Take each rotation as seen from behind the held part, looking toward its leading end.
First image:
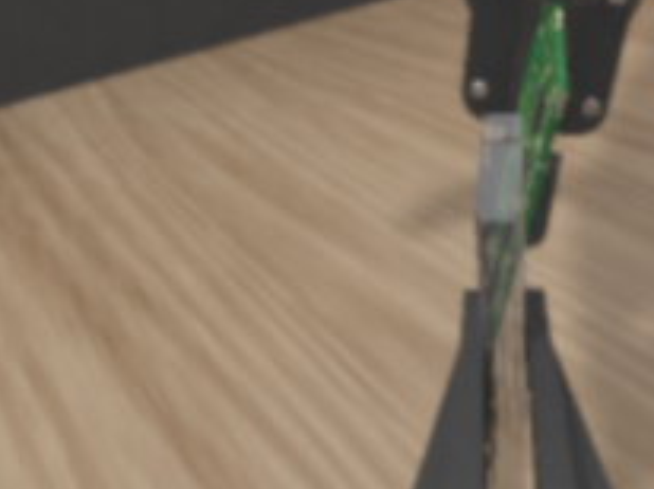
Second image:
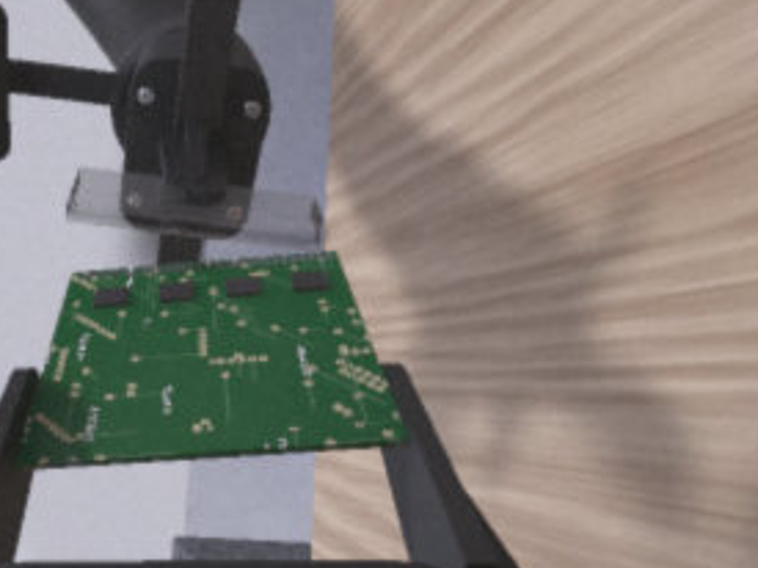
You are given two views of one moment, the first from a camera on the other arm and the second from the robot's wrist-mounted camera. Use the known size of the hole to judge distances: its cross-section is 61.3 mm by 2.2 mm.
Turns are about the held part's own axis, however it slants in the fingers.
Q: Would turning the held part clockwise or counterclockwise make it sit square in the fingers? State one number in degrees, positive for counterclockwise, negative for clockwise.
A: -3.9
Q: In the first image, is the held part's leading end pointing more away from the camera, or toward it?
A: Toward
